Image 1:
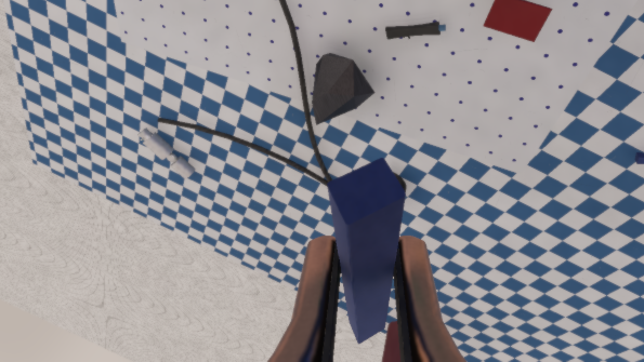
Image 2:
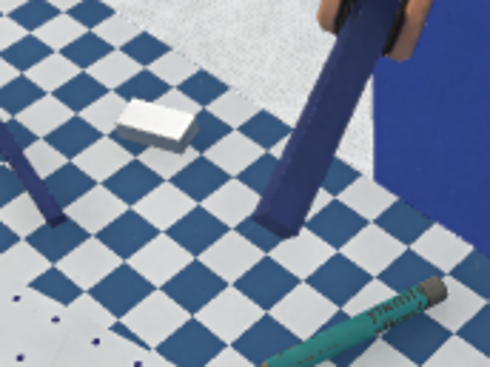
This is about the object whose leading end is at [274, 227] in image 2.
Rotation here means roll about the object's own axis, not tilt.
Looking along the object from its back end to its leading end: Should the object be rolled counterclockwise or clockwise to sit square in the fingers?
clockwise
